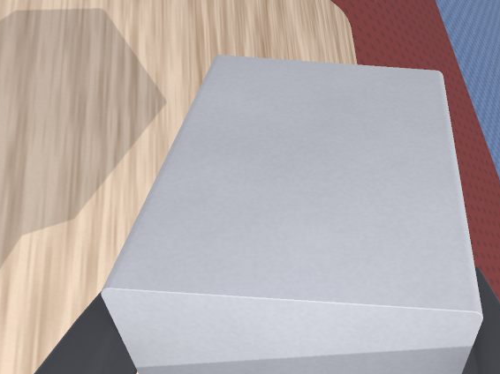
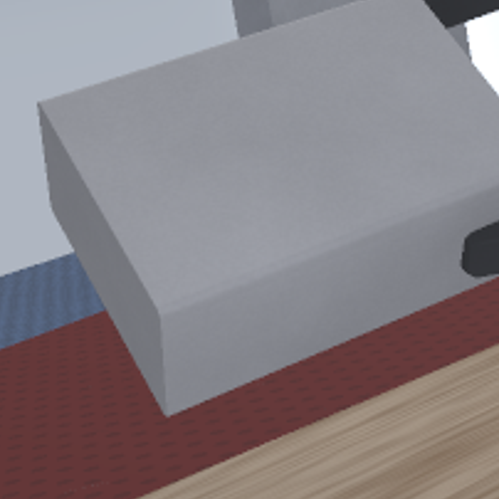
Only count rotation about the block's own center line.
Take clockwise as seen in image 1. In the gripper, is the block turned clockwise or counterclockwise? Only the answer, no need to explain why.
clockwise
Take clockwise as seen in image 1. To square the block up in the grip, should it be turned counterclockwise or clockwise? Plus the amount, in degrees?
counterclockwise, 2°
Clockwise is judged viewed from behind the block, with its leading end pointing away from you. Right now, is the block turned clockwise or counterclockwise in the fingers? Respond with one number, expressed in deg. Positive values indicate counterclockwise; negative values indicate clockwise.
-2
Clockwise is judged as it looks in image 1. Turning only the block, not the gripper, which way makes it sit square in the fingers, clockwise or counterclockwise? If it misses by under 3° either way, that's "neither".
neither
